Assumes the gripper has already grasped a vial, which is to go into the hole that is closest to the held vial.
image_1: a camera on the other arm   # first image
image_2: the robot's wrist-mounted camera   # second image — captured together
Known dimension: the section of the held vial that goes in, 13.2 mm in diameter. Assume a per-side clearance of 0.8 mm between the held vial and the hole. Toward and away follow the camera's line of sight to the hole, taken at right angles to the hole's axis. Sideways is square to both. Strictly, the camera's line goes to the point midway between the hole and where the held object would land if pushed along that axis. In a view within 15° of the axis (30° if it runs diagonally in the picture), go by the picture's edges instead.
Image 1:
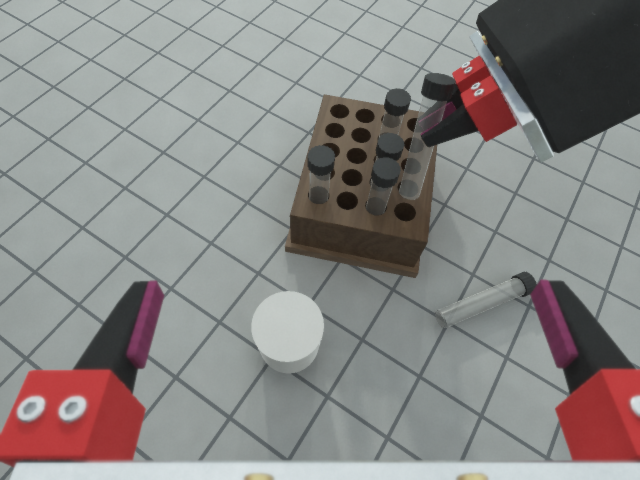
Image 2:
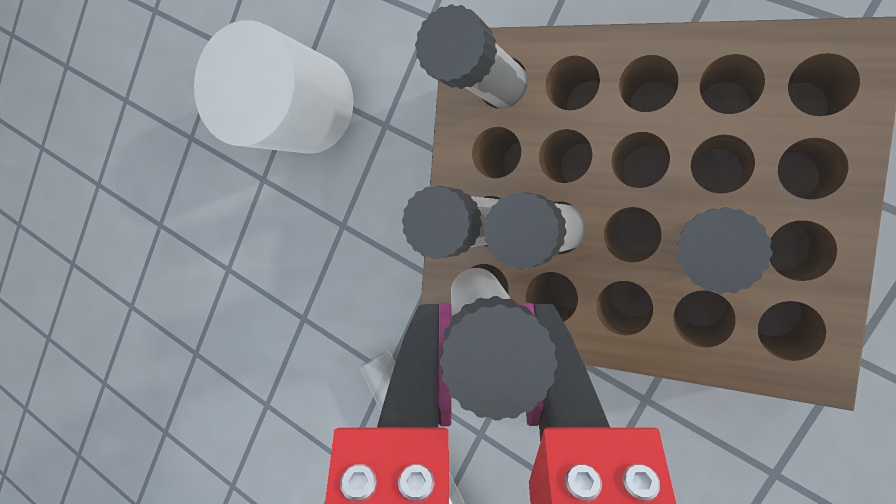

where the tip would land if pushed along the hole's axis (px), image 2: (493, 285)
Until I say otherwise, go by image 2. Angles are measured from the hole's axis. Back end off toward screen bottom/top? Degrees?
Toward screen bottom, 8°
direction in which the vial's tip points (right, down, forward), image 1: [-0.09, 0.75, 0.65]
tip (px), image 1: (408, 194)
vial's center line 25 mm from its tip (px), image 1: (418, 160)
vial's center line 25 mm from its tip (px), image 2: (480, 307)
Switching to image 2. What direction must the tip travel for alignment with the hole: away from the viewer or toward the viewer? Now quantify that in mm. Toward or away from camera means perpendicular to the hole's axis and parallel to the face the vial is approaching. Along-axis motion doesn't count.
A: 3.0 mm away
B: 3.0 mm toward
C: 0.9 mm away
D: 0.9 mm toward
A
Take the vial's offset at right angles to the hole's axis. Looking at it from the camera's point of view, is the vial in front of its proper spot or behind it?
front
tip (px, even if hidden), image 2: (475, 292)
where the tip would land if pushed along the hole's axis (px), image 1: (403, 208)
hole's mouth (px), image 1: (405, 211)
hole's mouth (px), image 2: (484, 288)
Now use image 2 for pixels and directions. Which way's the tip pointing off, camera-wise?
Away from the camera.
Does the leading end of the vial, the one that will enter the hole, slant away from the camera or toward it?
away
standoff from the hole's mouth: 16.3 mm
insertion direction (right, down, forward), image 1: [-0.04, 0.47, 0.88]
